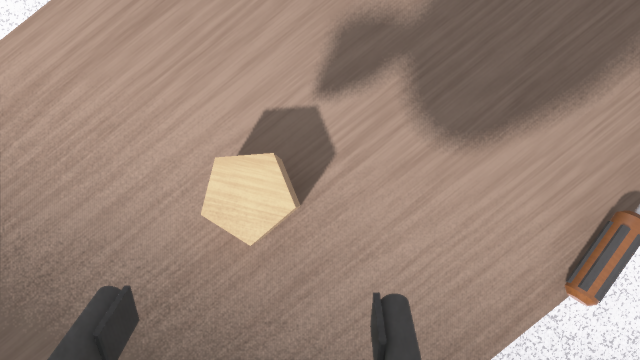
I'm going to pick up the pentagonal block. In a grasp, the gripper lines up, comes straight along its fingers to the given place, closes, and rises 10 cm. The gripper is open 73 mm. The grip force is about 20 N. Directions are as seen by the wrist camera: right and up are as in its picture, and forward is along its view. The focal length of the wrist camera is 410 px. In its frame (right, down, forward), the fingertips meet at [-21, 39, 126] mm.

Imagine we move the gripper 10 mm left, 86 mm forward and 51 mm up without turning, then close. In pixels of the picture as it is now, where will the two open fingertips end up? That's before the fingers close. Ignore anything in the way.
[191, 155] and [332, 158]

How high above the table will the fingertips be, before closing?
24 mm

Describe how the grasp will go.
It's held firmly, and lifts cleanly.

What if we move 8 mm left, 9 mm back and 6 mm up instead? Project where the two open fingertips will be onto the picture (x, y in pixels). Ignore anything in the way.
[95, 289] and [348, 296]
